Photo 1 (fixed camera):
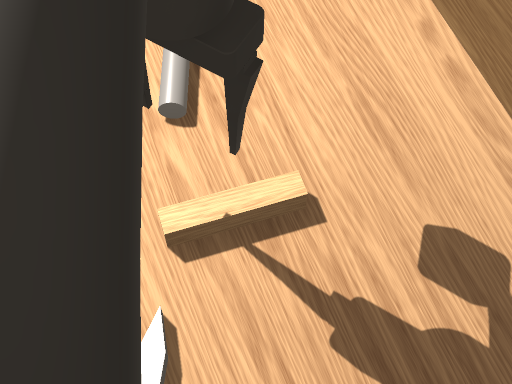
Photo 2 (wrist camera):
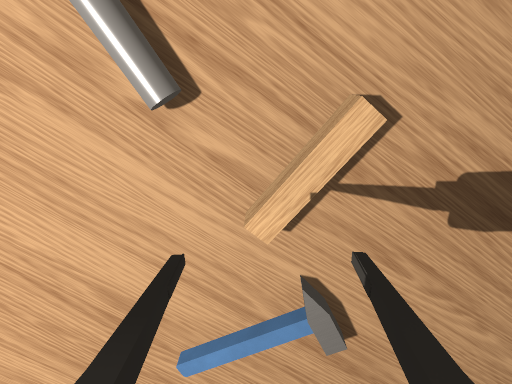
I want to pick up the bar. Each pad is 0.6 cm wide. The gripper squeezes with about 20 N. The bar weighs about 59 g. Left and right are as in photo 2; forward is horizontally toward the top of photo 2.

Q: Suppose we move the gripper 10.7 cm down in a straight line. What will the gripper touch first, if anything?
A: The bar
